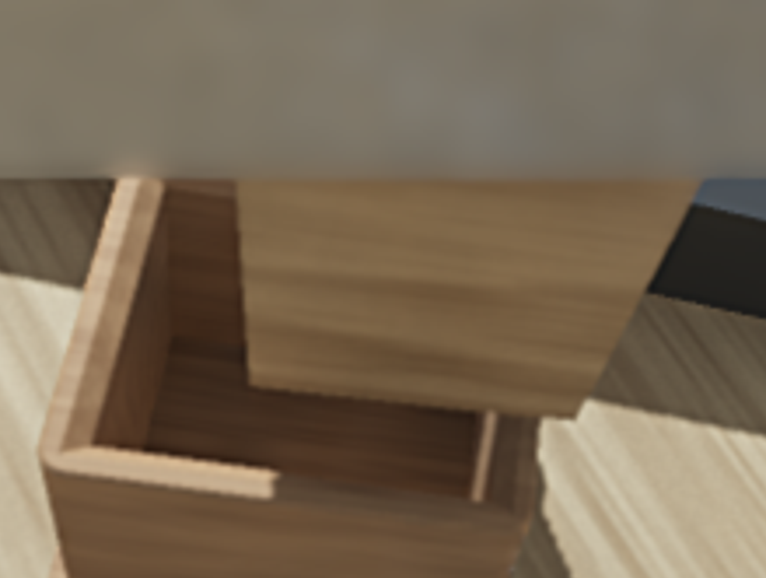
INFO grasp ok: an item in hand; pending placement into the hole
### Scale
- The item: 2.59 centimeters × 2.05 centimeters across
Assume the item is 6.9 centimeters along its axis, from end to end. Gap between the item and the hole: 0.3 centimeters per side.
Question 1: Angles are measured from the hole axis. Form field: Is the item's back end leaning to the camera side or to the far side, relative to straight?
The back end leans 9° to the camera side.
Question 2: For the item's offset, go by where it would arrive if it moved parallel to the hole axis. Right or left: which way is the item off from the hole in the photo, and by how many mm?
Right, 8.2 mm
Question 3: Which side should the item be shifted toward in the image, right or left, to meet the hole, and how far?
Left, 8.2 mm
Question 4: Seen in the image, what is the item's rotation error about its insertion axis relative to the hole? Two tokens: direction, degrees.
anticlockwise 2
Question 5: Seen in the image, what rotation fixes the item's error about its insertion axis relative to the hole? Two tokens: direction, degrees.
clockwise 2
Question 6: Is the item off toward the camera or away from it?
away
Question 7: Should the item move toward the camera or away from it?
toward
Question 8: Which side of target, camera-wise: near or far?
Far.
